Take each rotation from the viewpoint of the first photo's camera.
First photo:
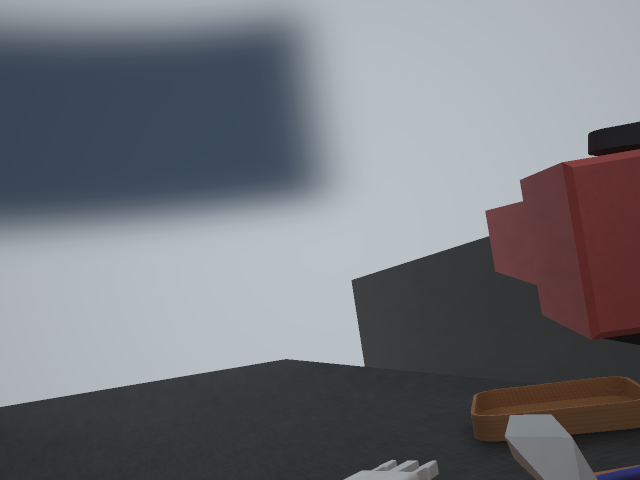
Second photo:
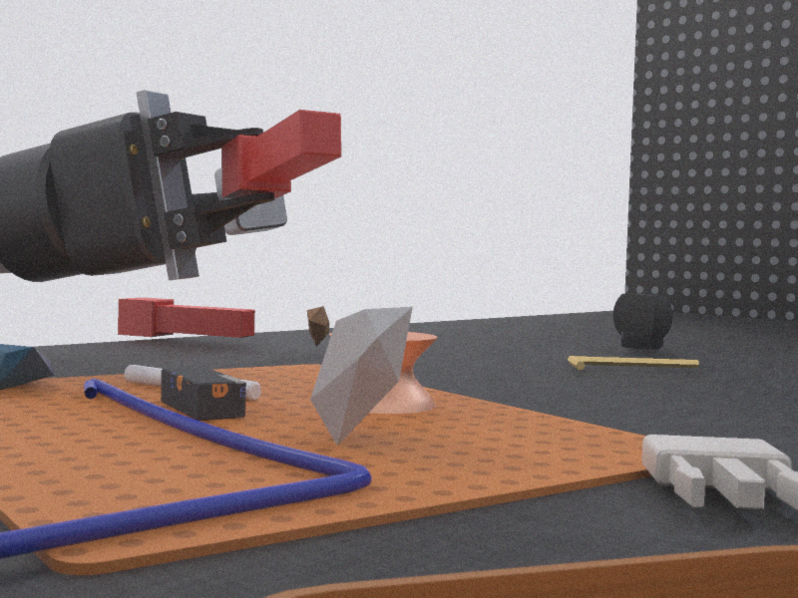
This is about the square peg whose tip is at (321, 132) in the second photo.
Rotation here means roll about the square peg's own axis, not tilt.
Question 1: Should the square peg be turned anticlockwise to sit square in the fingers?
No
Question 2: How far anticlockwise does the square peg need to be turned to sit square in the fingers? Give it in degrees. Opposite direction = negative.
-9
